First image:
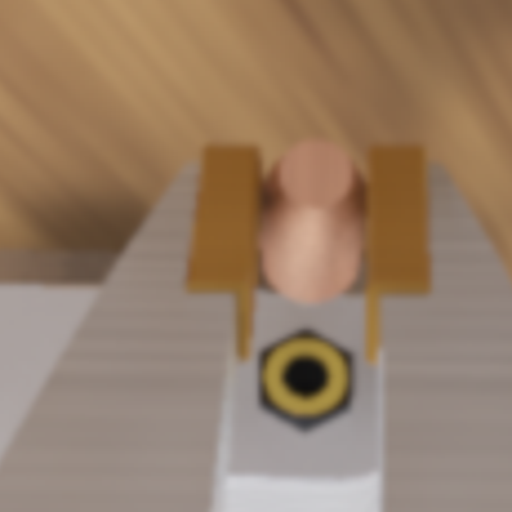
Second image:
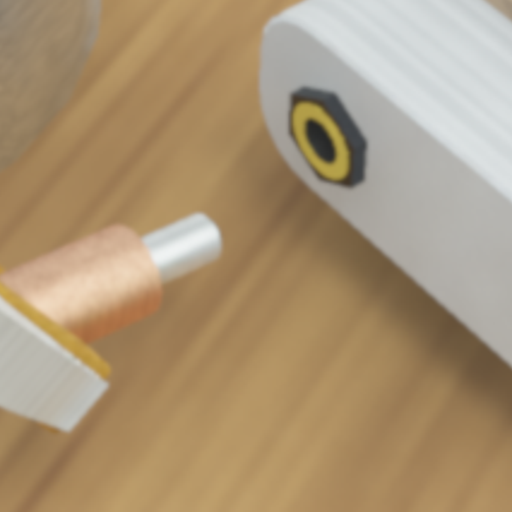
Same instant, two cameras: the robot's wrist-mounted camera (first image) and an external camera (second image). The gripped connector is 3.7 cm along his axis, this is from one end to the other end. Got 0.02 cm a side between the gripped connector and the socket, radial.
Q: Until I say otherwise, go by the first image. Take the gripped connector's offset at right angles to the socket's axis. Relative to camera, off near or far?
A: Far
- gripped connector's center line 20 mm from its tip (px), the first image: x=312, y=229
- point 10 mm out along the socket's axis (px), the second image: x=250, y=181
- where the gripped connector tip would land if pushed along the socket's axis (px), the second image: x=319, y=171
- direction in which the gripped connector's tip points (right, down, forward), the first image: [0.02, 0.24, 0.97]
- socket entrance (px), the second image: x=320, y=141
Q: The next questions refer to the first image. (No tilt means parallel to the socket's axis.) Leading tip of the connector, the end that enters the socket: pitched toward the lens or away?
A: Away
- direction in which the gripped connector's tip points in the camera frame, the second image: [0.76, -0.32, 0.57]
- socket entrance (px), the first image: x=305, y=376
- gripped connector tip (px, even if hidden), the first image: x=309, y=283
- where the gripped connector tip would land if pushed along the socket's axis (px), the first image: x=305, y=339
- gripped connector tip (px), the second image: x=210, y=234
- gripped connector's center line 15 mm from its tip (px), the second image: x=101, y=283
